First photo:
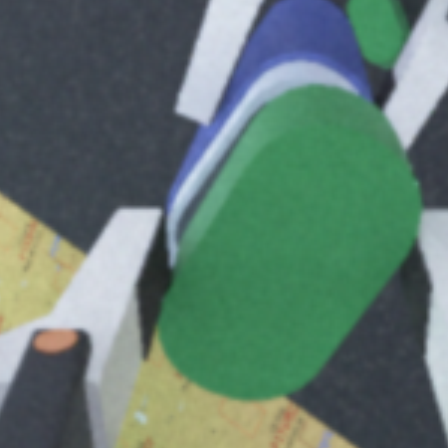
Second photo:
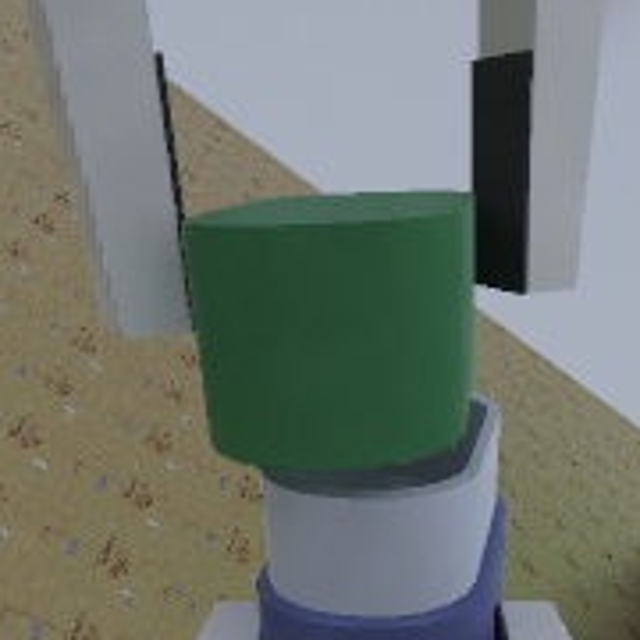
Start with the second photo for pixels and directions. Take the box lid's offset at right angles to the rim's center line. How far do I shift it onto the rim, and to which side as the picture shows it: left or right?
4.4 mm to the right
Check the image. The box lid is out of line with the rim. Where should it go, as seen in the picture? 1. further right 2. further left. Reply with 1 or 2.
1
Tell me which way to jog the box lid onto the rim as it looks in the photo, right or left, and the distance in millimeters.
Right, 4.4 millimeters
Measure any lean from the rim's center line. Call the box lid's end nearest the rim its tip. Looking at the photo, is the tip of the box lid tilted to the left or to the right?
To the right.
